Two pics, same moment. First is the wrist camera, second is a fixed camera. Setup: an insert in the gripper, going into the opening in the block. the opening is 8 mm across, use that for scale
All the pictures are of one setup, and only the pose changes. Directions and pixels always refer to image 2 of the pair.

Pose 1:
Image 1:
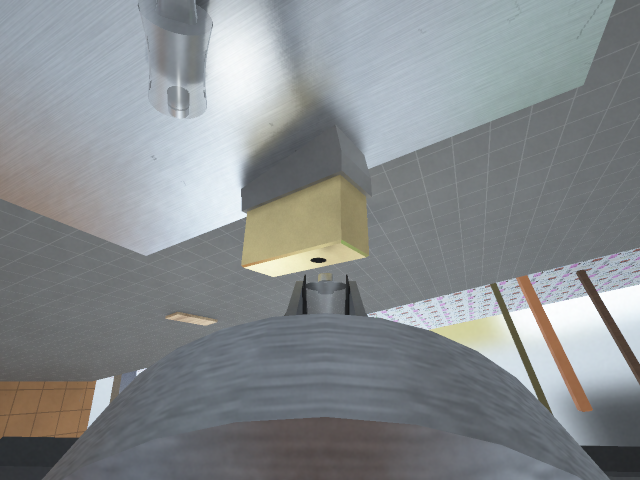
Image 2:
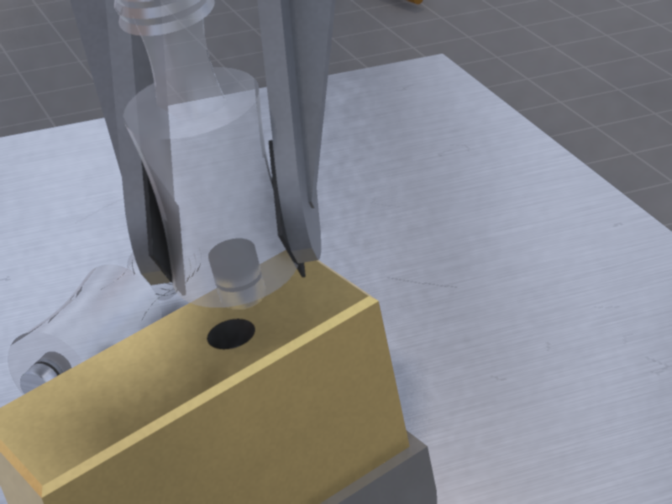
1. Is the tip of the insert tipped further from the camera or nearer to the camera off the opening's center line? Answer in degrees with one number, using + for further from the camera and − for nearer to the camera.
0
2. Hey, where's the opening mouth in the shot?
[231, 333]
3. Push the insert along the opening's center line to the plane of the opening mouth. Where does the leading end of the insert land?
[253, 331]
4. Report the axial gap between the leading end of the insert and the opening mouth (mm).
7.2

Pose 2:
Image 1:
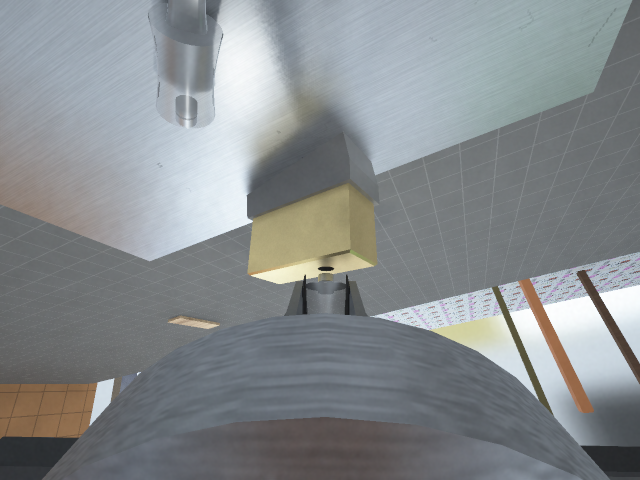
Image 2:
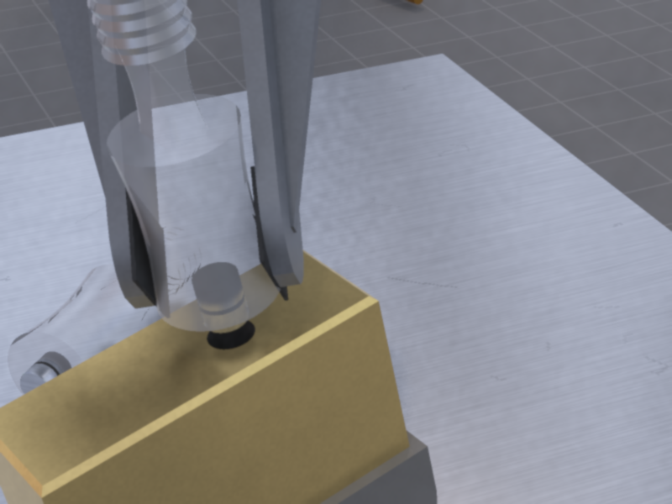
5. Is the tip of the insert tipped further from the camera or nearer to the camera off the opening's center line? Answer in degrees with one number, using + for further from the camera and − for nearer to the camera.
0
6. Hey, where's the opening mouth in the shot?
[231, 333]
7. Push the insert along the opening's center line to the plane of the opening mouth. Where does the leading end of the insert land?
[231, 333]
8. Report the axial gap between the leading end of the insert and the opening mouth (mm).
3.1

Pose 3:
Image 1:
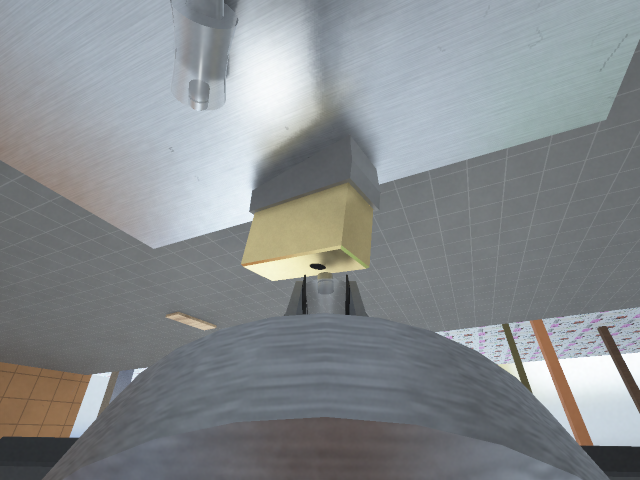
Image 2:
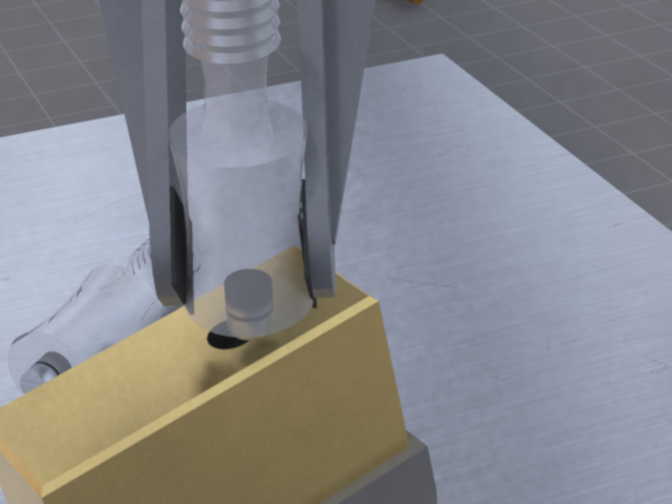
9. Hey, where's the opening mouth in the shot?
[231, 333]
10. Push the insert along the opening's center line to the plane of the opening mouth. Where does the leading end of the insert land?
[254, 339]
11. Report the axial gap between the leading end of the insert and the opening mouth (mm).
2.7
